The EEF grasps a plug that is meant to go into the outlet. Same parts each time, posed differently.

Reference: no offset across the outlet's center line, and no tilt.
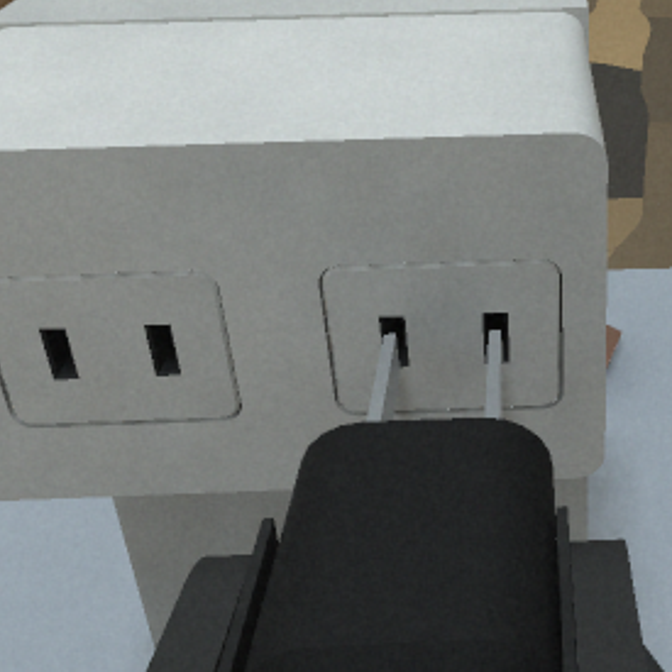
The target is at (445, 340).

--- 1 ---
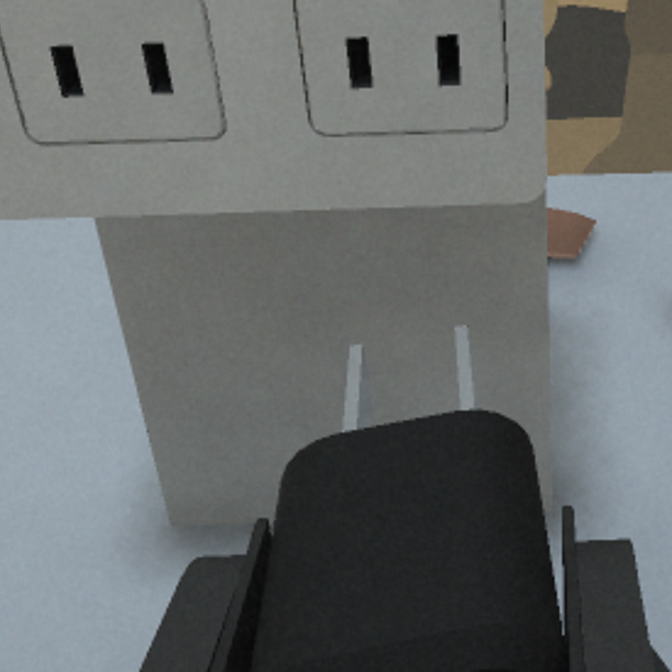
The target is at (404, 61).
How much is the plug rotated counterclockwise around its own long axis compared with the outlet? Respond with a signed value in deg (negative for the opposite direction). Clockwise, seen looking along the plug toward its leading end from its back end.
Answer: 5
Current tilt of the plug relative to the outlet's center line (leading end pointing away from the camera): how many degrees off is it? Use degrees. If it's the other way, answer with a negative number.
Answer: 2
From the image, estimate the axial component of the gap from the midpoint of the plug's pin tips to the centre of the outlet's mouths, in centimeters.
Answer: 3.07 cm

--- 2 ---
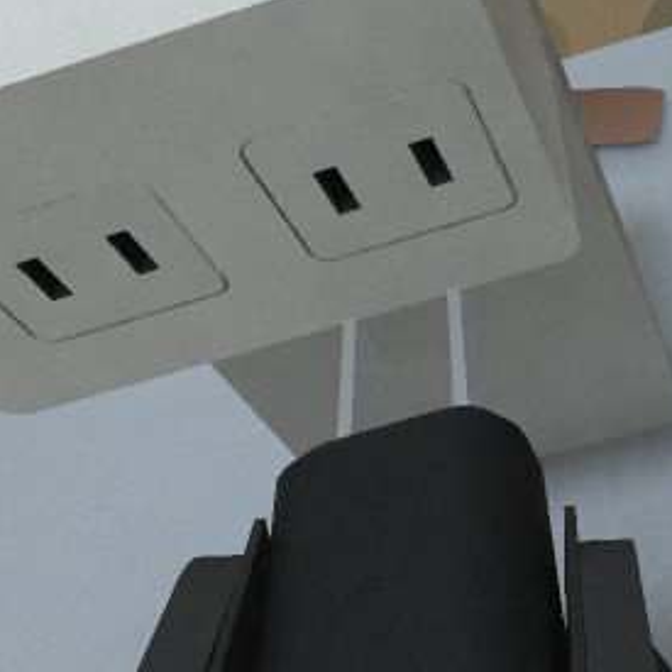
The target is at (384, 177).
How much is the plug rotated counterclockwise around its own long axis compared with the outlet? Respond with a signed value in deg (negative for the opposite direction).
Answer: -2
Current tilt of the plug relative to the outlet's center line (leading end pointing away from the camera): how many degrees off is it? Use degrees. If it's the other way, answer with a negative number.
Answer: 1
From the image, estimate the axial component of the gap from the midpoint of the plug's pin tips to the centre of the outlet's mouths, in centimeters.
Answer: 1.46 cm

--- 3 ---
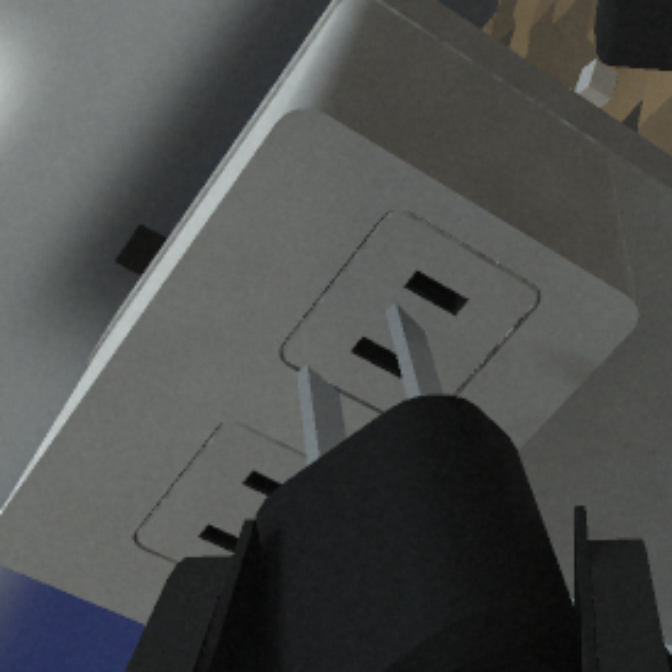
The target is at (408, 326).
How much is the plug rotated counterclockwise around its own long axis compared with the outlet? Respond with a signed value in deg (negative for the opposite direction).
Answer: -23
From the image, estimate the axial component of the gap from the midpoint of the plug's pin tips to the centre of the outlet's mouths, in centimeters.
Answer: 0.74 cm

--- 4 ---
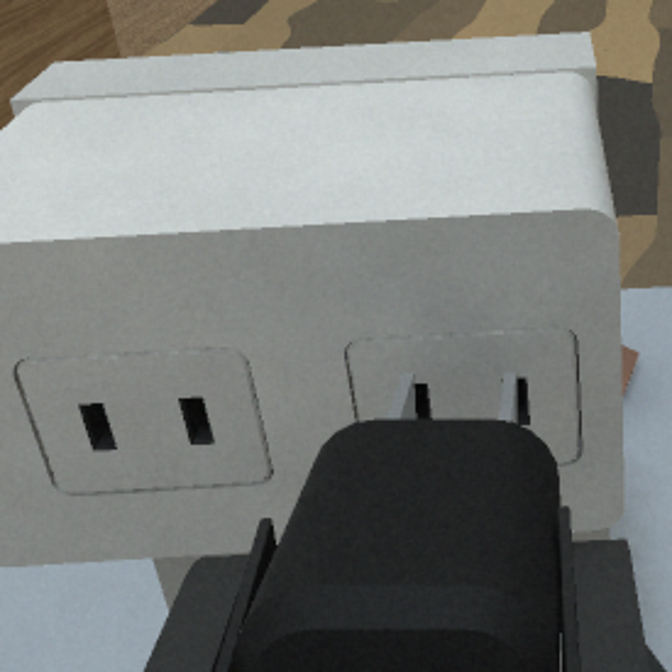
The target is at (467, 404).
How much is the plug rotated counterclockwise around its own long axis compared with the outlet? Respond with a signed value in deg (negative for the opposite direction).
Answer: -2
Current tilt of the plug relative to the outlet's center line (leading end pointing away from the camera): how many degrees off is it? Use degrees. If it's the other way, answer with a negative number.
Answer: 12
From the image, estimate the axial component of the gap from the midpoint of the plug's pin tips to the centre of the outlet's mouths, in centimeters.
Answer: 0.25 cm
